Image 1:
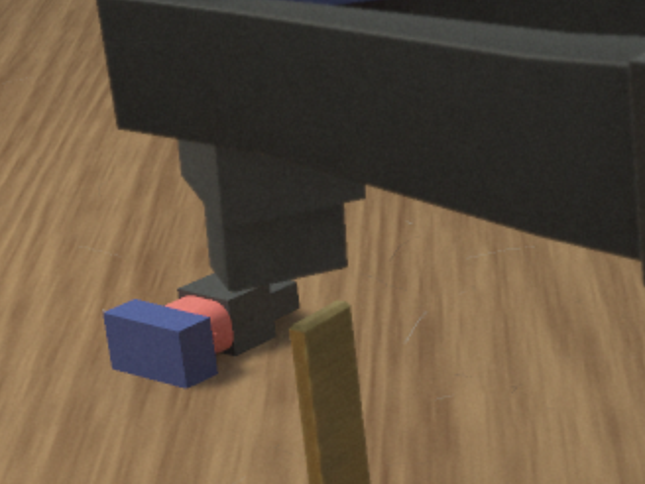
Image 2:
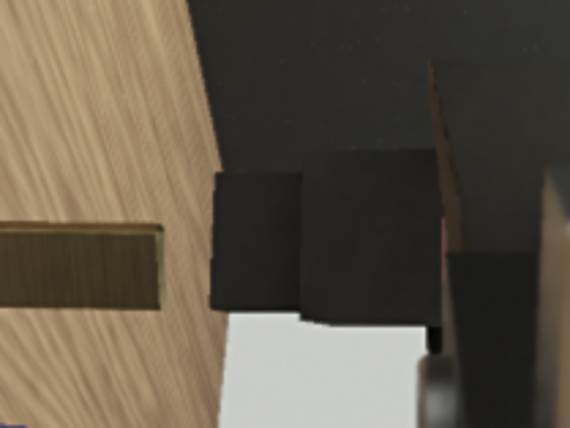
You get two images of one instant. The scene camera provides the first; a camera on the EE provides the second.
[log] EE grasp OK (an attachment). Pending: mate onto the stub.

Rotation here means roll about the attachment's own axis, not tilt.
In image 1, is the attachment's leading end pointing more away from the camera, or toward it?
Away
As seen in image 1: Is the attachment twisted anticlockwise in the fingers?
No
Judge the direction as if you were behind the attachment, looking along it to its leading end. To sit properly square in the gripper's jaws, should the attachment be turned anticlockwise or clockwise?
Anticlockwise
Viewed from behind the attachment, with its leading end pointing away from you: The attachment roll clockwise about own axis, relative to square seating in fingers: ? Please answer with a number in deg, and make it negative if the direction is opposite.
31
